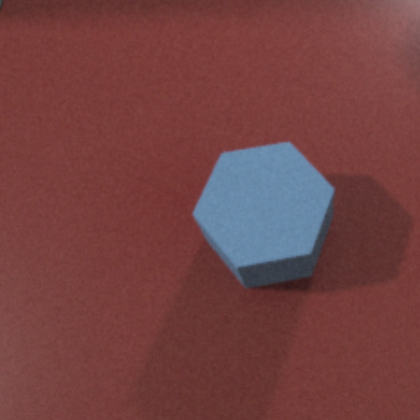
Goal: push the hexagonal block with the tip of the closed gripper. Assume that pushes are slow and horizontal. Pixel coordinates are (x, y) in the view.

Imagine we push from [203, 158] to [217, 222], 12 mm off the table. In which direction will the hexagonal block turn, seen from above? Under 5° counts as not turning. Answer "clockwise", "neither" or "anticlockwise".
anticlockwise
